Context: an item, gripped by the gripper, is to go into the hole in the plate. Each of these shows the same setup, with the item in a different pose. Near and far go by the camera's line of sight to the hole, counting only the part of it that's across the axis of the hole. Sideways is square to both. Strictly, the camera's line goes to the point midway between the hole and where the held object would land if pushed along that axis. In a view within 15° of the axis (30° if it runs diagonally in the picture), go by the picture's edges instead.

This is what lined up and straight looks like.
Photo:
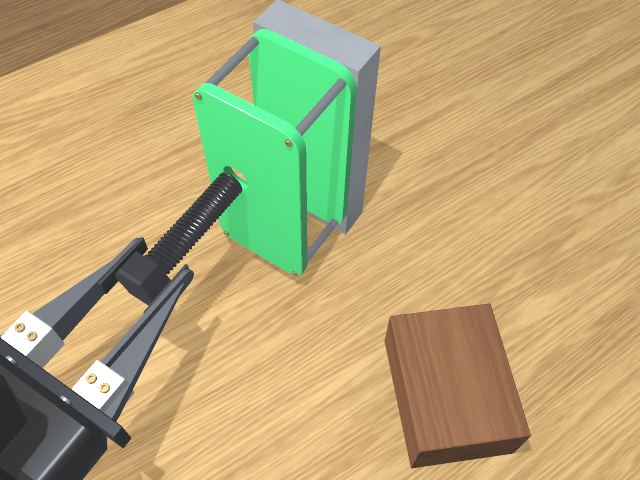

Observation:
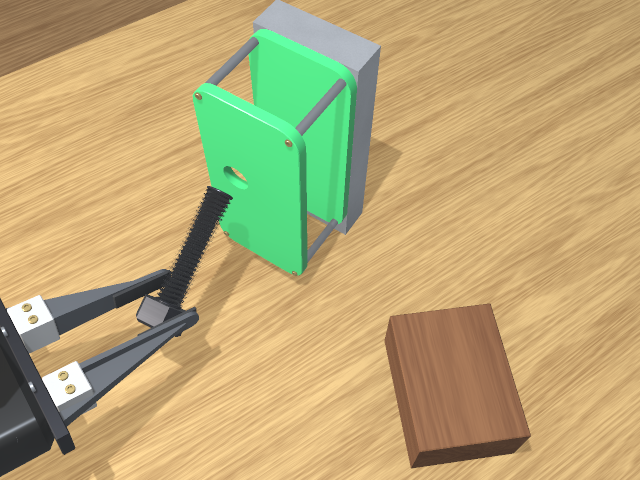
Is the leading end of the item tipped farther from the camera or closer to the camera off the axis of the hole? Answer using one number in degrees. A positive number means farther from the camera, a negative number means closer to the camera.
-18
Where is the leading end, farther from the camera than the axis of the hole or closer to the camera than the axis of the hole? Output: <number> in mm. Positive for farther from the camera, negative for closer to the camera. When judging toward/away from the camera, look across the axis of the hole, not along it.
-2.5
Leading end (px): (220, 191)
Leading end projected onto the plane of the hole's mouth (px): (235, 175)
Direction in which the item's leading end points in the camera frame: [0.41, -0.91, 0.09]
